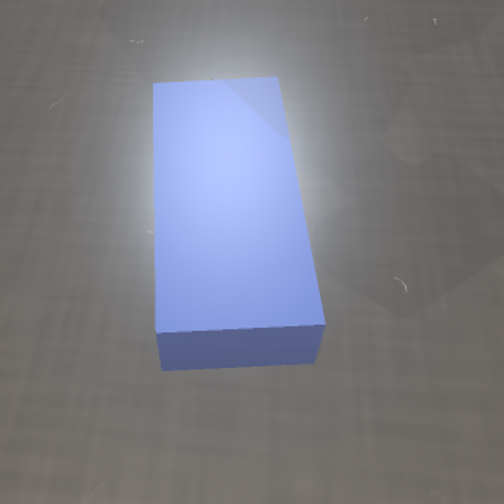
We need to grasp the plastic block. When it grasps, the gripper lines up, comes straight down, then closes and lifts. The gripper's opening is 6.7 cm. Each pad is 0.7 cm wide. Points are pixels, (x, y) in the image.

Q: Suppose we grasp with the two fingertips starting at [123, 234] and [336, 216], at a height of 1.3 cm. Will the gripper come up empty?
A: No.
